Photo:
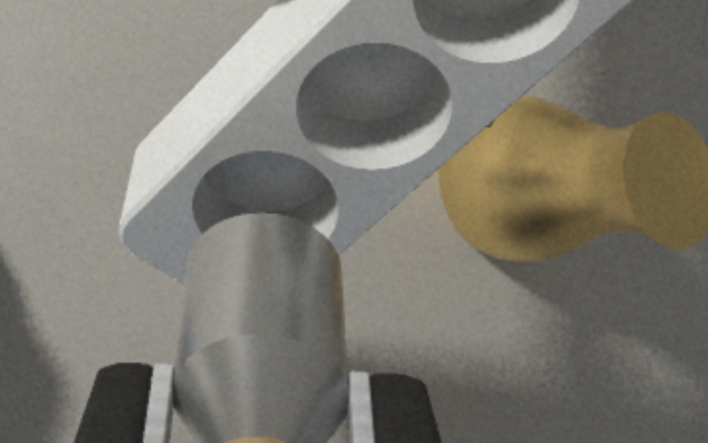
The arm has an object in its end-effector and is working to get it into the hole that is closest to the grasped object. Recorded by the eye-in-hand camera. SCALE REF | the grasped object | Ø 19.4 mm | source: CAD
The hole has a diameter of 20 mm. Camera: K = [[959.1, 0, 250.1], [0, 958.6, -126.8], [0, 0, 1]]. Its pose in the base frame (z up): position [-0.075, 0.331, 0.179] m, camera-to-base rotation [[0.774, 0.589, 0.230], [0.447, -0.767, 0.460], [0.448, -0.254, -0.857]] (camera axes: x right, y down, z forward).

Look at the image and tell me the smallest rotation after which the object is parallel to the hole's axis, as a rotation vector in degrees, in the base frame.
[0, 0, 0]

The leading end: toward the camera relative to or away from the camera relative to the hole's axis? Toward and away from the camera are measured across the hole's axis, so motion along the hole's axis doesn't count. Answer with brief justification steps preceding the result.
Leading end at (264, 269), hole at (265, 209)
Gap along the axis ≈ 11.4 mm
Pushed straight in, it lands at (266, 203)
Its miss has a component of 5.7 px toward the camera
Scale that way ≈ 5.67 px/mm
Offset = 5.7 / 5.67 = 1.0 mm
Answer: Toward

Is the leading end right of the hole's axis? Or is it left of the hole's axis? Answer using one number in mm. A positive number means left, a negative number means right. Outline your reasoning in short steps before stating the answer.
Leading end at (264, 269), hole at (265, 209)
Gap along the axis ≈ 11.4 mm
Pushed straight in, it lands at (266, 203)
Its miss has a component of 0.9 px right
Scale that way ≈ 7.36 px/mm
Offset = 0.9 / 7.36 = 0.1 mm
Answer: -0.1

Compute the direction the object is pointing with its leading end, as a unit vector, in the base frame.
[-0.01, 0.75, -0.66]

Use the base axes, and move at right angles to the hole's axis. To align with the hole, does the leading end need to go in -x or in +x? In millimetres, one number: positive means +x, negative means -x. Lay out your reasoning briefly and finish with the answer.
Move right ≈ -0.1 mm, along [0.79, 0.41, 0.46]
Move away from the camera ≈ 1.0 mm, along [0.62, -0.52, -0.59]
x: -0.1 × 0.79 + 1.0 × 0.62 = 0.5 mm
Answer: 0.5

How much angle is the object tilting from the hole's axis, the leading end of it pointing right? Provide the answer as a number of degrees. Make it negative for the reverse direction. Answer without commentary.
0

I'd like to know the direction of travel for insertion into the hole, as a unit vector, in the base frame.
[0.00, 0.75, -0.66]
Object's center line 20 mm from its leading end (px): (259, 417)
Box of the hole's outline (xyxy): [192, 151, 338, 263]
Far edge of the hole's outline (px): (263, 263)
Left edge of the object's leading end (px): (191, 266)
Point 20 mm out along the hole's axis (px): (261, 333)
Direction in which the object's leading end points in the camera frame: [0.04, -0.41, 0.91]
